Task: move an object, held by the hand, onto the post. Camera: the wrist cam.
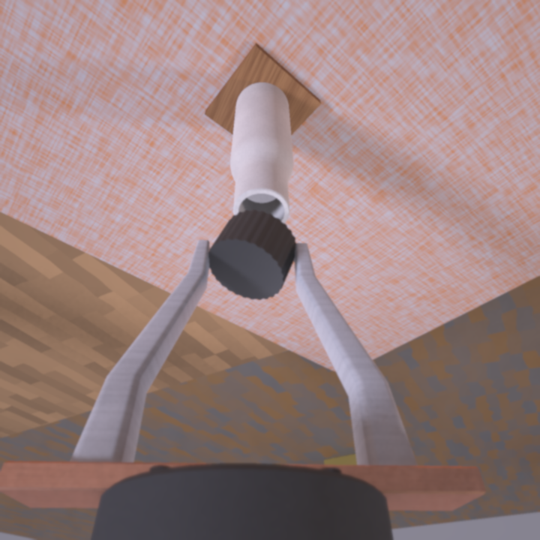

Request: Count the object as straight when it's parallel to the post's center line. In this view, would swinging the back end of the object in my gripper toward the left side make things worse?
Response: Yes
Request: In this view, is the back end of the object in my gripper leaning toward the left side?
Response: Yes
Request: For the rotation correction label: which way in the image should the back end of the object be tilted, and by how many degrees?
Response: Right, 19°
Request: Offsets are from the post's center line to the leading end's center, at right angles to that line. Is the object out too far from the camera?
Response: Yes
